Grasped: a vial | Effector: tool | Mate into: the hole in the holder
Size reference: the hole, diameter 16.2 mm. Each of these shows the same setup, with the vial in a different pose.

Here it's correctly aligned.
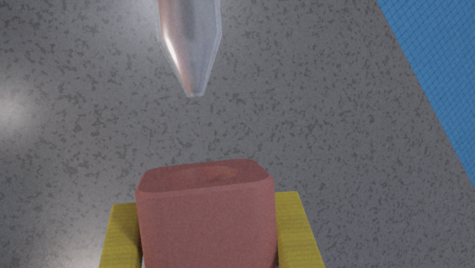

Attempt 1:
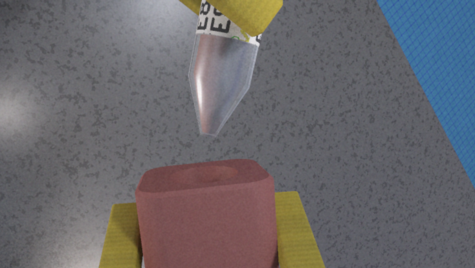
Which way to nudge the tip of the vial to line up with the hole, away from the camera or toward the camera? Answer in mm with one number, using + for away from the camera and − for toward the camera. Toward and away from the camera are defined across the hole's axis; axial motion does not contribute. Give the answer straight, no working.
-1.8

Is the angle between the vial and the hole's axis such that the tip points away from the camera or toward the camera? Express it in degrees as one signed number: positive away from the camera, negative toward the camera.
2.2

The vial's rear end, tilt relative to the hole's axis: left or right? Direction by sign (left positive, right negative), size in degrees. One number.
-16.5

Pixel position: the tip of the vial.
(207, 135)

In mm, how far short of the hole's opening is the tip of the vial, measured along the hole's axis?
8.6 mm

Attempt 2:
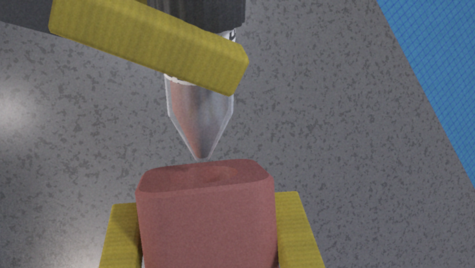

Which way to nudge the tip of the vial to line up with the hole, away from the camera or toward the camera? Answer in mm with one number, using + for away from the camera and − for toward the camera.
-1.8

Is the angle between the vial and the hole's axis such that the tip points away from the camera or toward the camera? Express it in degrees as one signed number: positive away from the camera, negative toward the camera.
25.1

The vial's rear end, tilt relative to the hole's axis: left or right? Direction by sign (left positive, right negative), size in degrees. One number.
-2.8

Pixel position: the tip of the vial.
(202, 157)

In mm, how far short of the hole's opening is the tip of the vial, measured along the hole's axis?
3.6 mm

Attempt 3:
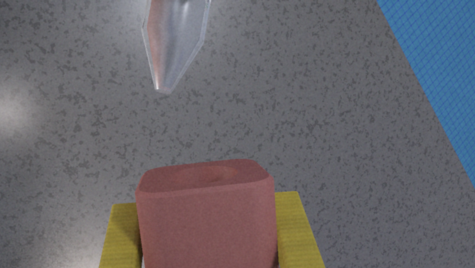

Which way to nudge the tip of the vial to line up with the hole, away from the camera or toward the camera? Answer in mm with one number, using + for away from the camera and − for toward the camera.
0.0

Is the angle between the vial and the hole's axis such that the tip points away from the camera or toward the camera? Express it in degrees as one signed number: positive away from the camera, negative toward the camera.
-14.2

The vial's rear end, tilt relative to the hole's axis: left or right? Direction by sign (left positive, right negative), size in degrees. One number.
-15.4

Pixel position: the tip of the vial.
(163, 91)

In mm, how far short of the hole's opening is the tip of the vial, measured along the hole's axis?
19.6 mm

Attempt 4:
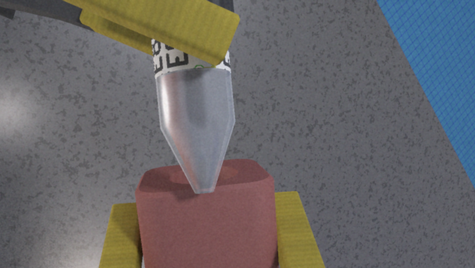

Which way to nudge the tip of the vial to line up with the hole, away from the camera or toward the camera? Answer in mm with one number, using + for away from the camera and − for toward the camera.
16.2

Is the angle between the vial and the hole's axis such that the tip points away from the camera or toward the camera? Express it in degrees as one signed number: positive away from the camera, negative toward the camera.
-10.5

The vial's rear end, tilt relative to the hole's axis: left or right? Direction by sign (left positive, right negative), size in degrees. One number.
0.0

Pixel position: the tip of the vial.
(204, 192)

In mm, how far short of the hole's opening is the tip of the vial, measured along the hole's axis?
0.5 mm

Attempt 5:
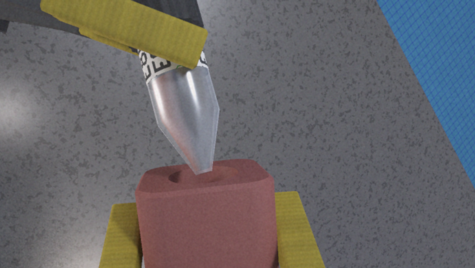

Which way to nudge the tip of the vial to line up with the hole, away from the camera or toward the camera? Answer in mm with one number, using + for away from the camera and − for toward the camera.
5.5

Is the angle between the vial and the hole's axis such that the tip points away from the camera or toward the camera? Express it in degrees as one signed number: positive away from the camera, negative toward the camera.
-16.4

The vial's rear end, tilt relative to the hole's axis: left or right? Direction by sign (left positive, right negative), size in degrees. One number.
9.8

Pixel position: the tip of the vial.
(204, 173)

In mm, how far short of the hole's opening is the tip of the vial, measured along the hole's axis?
1.5 mm

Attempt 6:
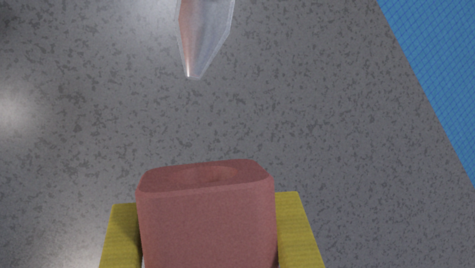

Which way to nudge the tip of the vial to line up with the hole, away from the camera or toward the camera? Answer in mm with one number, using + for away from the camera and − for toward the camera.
-9.2

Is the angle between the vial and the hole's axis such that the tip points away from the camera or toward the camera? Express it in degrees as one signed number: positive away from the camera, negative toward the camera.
-10.3

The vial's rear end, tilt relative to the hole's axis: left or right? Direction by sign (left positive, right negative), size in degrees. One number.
-15.3

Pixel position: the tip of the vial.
(192, 78)

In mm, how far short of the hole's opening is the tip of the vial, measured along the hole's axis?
22.1 mm

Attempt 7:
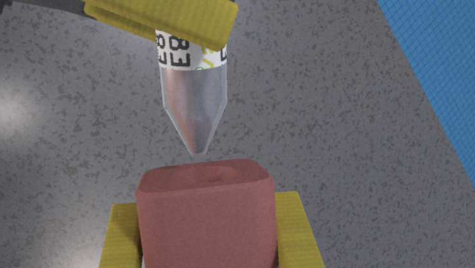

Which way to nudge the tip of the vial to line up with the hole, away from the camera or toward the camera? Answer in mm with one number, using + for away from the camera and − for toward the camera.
-2.6

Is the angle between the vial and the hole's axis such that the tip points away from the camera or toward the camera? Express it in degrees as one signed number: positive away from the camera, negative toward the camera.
16.9

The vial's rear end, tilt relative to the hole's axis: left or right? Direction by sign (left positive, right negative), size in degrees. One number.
-2.2

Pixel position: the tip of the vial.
(197, 153)

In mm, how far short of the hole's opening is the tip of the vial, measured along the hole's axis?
4.5 mm
